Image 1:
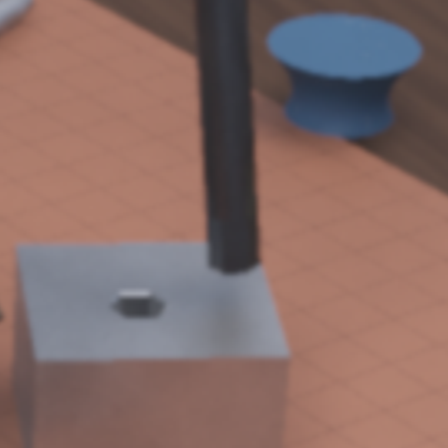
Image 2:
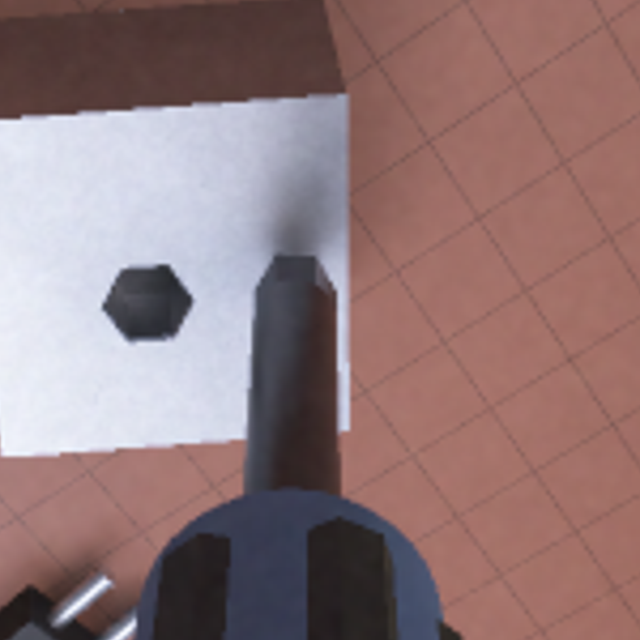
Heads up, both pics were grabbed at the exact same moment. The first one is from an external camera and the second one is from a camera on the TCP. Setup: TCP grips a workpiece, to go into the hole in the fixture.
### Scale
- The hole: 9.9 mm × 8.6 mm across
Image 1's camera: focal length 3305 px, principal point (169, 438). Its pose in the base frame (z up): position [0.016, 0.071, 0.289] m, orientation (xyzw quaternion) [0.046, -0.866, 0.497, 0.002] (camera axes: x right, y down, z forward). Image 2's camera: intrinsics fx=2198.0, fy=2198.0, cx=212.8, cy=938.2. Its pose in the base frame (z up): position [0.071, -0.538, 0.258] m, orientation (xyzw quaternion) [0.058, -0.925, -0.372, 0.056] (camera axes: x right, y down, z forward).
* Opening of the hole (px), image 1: (138, 304)
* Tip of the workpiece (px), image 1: (234, 268)
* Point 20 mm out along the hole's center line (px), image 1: (143, 197)
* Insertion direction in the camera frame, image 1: [-0.05, 0.86, 0.51]
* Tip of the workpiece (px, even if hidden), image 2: (295, 288)
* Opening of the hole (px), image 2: (148, 304)
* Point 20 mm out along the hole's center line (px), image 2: (155, 395)
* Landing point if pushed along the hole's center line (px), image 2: (291, 267)
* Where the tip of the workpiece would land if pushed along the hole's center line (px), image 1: (233, 294)
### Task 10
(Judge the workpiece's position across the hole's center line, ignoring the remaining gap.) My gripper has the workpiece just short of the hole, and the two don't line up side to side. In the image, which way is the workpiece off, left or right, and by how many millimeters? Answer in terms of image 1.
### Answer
Right, 16 mm
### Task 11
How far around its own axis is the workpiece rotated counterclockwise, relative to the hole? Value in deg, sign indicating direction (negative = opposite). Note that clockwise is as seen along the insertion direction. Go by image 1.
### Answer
-2.6
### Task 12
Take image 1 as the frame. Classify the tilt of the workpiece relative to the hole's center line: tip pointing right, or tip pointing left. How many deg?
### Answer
Right, 6.3 deg
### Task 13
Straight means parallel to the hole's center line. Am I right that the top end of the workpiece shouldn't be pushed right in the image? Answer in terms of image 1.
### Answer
No
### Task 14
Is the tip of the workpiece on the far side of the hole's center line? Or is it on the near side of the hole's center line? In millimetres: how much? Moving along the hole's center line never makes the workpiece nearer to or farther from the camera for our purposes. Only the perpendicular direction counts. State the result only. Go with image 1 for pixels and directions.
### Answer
Far side, 6 mm
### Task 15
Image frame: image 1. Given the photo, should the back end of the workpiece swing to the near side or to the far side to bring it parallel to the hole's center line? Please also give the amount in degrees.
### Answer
Near side, 7.7 deg
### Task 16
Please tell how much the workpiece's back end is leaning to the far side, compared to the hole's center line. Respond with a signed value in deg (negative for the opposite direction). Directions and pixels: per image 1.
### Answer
+7.7
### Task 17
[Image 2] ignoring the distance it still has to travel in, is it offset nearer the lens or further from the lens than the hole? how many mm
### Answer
nearer the lens, 2 mm
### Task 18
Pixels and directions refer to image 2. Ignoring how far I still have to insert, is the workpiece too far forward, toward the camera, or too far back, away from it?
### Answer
It's too far forward.
